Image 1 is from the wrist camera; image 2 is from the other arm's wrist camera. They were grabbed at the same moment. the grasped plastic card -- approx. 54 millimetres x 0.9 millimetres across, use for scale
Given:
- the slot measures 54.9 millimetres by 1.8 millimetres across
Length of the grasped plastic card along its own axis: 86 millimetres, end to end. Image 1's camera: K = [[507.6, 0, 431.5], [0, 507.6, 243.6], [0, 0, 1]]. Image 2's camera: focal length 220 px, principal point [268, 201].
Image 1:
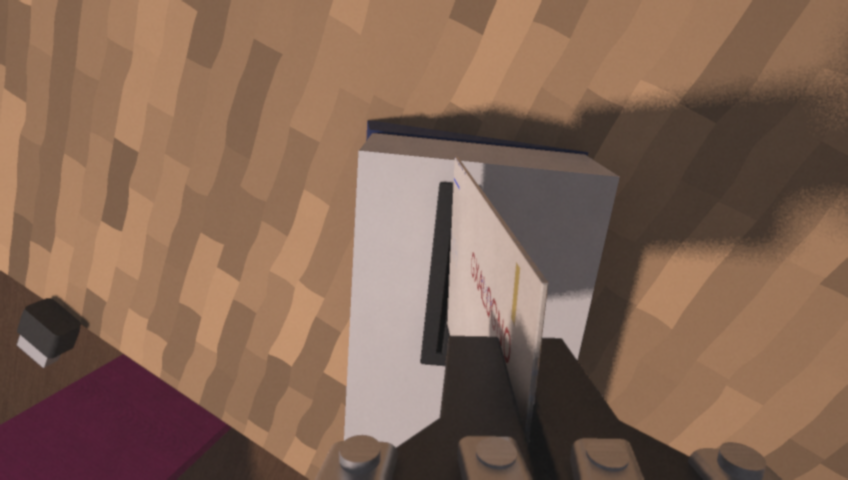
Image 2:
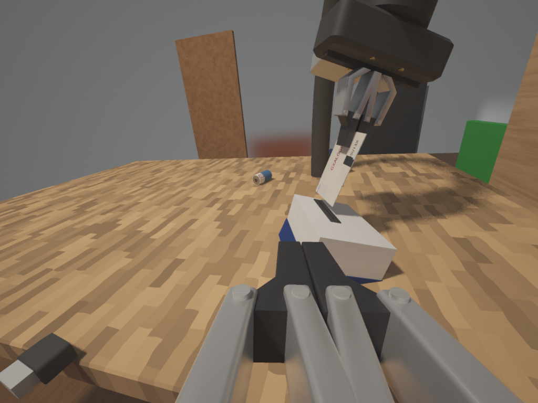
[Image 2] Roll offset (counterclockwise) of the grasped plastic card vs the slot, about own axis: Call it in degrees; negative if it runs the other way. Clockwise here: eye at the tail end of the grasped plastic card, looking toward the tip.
4

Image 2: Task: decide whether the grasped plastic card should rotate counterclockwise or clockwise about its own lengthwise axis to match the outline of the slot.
clockwise

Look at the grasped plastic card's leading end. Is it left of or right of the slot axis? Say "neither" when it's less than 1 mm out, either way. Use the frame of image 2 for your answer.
left

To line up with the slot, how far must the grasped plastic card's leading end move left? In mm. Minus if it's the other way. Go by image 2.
-7.5

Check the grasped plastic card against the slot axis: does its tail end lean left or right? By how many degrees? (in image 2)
right, 4 degrees

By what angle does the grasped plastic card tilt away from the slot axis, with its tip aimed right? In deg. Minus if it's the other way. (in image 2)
-4

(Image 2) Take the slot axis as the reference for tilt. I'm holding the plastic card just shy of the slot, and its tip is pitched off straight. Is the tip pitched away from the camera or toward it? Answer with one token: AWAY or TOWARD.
TOWARD

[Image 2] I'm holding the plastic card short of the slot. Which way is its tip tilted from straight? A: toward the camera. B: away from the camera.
A

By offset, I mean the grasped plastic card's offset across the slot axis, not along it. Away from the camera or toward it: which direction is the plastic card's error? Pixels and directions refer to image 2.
Away from the camera.
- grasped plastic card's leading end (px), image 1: [452, 245]
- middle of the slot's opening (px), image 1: [448, 281]
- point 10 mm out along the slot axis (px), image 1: [449, 294]
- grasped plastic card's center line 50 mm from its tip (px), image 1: [481, 327]
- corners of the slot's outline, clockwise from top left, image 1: [454, 202], [460, 203], [442, 352], [437, 351]
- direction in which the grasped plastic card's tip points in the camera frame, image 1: [-0.09, -0.35, 0.93]
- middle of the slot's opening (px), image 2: [326, 209]
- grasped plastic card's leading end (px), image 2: [323, 198]
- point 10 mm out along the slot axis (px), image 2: [328, 201]
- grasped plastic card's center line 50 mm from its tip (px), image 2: [339, 161]
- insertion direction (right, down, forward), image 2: [-0.23, 0.91, 0.35]
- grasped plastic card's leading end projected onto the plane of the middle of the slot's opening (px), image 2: [321, 204]
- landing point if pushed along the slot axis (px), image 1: [451, 236]

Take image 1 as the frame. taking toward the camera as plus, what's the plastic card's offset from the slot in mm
+15.7 mm
